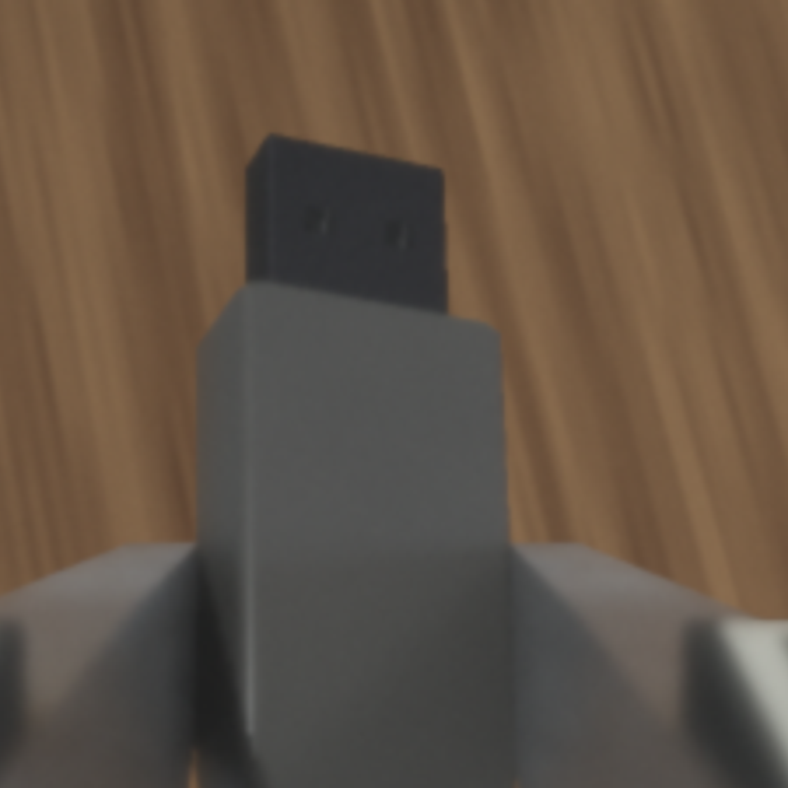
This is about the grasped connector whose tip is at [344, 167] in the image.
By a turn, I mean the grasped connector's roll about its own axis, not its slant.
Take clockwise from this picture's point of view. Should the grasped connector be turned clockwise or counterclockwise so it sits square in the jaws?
Counterclockwise
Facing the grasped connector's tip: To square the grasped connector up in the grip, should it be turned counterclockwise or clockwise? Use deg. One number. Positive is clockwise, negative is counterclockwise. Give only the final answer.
22
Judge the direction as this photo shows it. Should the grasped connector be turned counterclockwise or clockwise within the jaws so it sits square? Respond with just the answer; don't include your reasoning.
Counterclockwise
